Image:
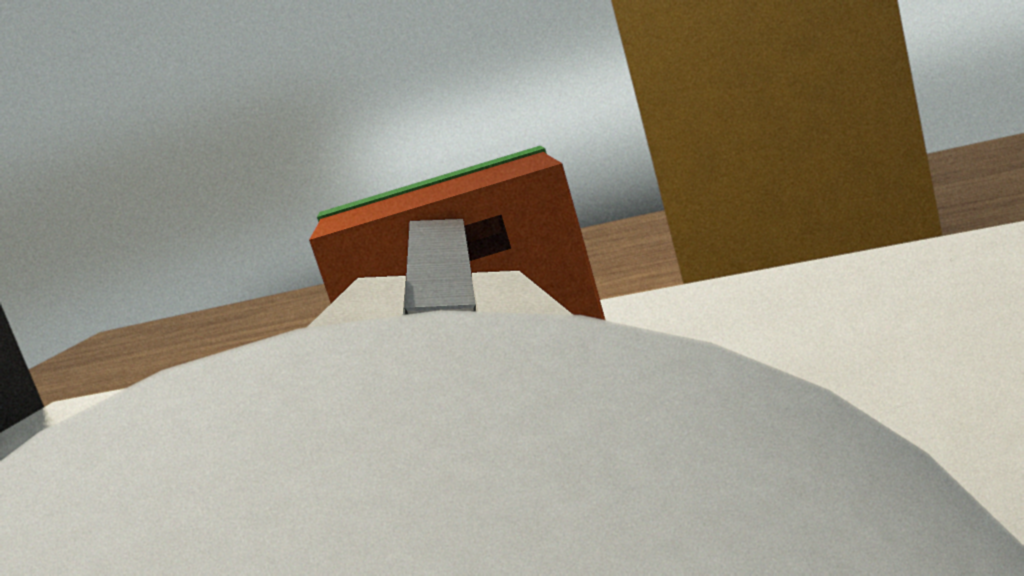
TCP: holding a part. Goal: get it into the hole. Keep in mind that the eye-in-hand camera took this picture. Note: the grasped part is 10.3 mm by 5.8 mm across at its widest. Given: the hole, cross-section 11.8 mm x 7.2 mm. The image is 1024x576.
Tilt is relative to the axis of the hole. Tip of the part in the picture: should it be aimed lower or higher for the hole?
lower

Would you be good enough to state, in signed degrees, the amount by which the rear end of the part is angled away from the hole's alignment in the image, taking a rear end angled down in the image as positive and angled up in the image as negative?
+5°

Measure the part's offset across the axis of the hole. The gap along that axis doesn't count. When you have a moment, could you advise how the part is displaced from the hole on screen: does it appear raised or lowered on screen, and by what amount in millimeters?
Raised, 1.7 mm

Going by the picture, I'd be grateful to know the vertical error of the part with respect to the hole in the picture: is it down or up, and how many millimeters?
Up, 1.7 mm

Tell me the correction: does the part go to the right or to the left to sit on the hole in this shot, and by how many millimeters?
To the right, 8.2 millimeters

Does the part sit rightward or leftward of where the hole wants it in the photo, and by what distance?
Leftward, 8.2 mm

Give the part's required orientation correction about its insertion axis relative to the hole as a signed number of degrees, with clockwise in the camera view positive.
-14°

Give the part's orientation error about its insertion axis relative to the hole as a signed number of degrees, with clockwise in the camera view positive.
14°

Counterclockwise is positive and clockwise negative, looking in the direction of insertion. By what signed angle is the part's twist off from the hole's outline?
-14°
